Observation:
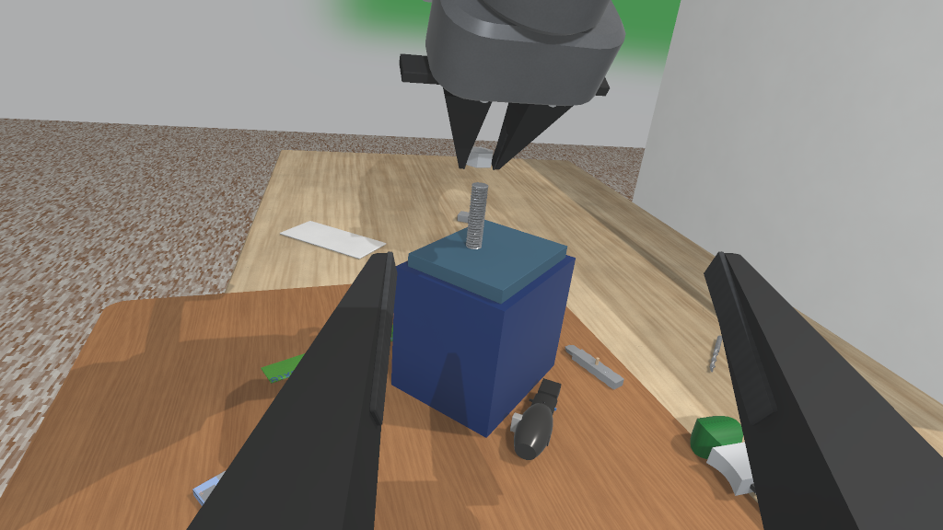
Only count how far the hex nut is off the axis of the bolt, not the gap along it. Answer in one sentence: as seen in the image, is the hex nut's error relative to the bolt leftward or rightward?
Its error is leftward.

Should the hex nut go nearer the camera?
Yes

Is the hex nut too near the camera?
No

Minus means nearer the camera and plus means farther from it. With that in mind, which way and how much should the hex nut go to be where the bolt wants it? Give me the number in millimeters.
-13 mm
